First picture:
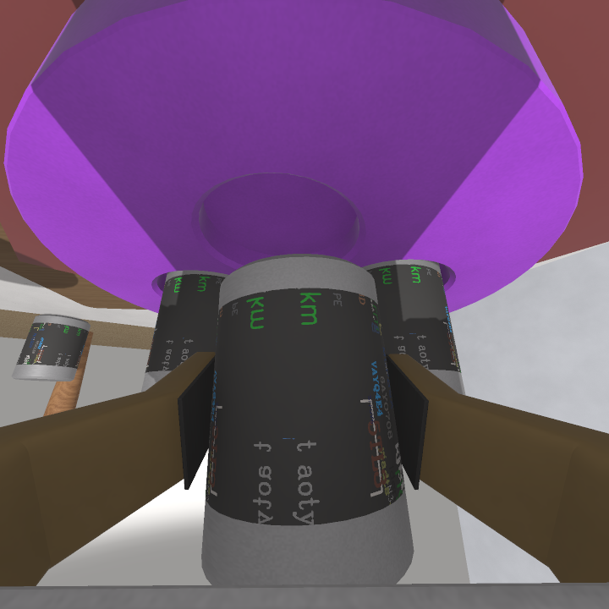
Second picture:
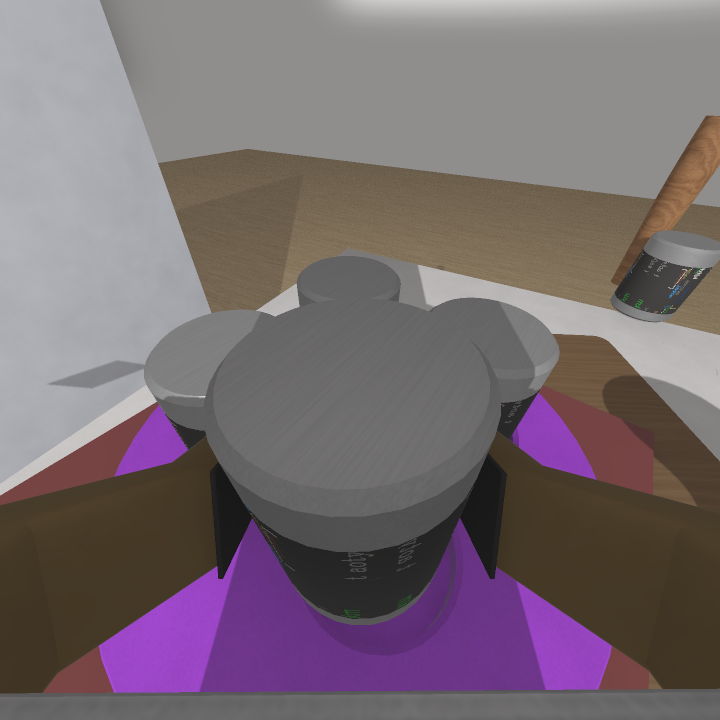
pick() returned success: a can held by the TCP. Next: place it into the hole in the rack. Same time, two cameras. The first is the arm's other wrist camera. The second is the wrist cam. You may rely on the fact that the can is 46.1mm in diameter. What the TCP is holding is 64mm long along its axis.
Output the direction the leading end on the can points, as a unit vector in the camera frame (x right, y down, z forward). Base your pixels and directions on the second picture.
[0.03, 0.76, 0.65]

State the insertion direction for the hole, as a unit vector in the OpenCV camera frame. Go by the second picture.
[-0.02, 0.75, 0.67]

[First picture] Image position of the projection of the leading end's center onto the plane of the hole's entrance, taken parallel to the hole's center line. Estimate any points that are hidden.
(299, 239)

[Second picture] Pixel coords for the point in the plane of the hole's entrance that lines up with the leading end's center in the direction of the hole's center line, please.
(359, 545)

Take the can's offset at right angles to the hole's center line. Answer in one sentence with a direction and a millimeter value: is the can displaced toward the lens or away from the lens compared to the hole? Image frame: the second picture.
It is displaced 2.7 mm toward the lens.

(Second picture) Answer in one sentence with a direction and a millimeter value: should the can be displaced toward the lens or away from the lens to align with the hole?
It should be displaced 2.7 mm away from the lens.

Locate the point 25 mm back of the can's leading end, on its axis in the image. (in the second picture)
(358, 482)

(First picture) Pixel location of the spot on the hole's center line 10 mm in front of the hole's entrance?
(279, 267)

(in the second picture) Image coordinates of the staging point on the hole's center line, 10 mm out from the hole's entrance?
(380, 528)

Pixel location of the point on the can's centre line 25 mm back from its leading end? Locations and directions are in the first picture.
(301, 371)

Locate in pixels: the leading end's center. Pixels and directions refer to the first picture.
(298, 288)

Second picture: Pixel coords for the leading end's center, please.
(361, 524)

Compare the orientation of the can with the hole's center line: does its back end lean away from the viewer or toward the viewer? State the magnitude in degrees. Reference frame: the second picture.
away, 1°

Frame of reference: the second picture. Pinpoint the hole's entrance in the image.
(378, 539)

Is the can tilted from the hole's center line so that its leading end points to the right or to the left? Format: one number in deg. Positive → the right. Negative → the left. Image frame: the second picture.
3

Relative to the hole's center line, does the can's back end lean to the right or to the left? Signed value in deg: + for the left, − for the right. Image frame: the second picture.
3

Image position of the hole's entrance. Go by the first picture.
(280, 241)

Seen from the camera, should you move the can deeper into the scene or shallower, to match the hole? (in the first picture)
Deeper

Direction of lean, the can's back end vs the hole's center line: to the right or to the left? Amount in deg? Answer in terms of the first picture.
right, 3°
